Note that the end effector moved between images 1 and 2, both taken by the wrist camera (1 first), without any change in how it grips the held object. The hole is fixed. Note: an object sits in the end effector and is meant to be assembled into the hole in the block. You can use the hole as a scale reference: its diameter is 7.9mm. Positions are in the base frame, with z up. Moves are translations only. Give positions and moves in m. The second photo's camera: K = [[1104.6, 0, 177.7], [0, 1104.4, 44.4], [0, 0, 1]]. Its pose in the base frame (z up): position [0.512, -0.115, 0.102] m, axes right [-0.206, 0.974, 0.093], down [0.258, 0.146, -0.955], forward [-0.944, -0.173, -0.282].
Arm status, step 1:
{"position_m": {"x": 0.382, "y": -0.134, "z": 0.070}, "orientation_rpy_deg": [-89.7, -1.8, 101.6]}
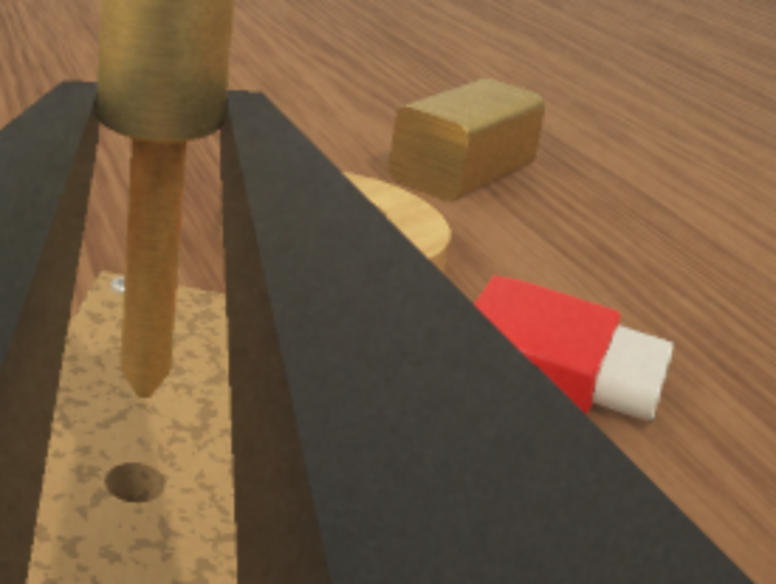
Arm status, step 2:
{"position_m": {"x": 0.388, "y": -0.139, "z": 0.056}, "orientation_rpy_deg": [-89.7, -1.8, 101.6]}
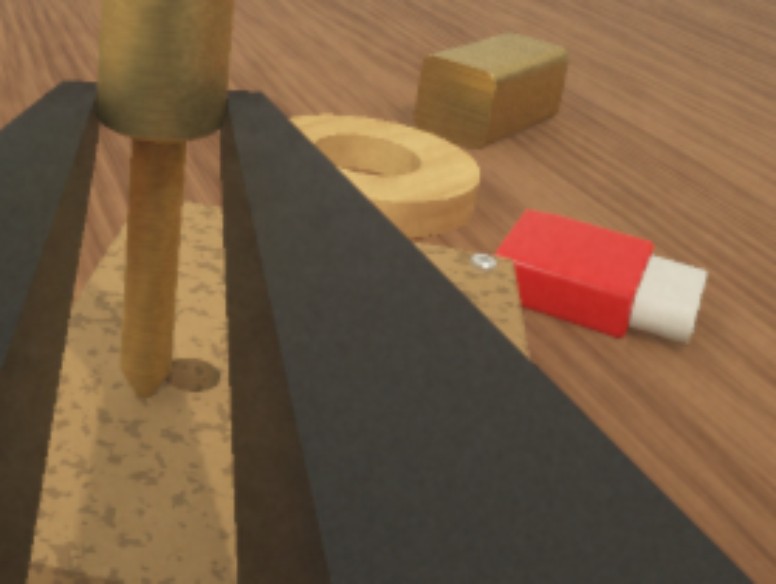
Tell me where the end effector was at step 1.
{"x": 0.382, "y": -0.134, "z": 0.070}
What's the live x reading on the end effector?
0.388 m
